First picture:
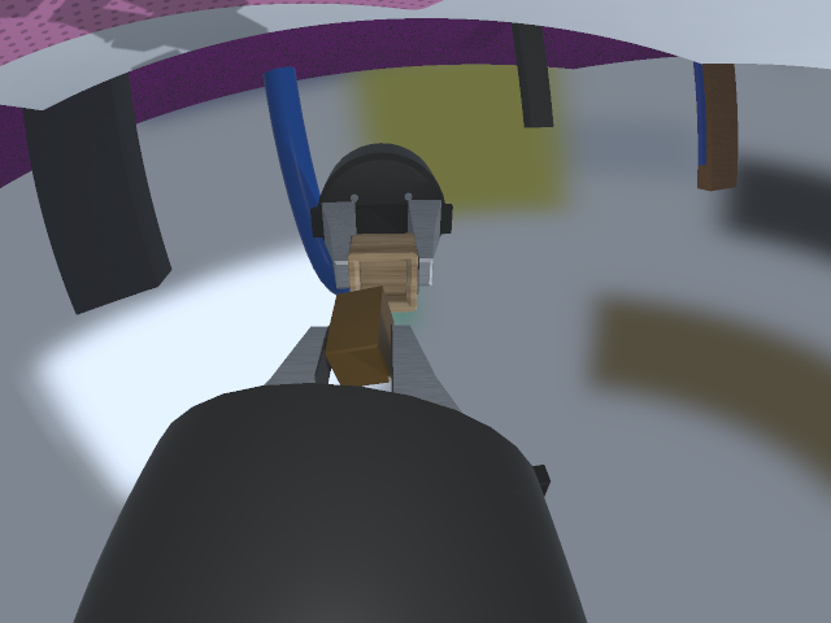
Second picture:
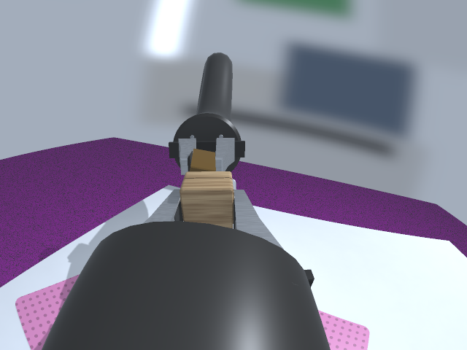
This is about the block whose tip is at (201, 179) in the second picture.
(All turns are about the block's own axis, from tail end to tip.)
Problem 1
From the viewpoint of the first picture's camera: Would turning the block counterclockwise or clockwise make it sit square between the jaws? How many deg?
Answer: 13.1° clockwise
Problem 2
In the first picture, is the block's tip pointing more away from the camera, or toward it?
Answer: away
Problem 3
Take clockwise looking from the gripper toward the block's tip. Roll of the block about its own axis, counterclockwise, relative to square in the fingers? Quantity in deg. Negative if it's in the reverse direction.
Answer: 13.1
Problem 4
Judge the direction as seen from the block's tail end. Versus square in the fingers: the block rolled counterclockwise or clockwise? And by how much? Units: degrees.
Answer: 13.1° counterclockwise
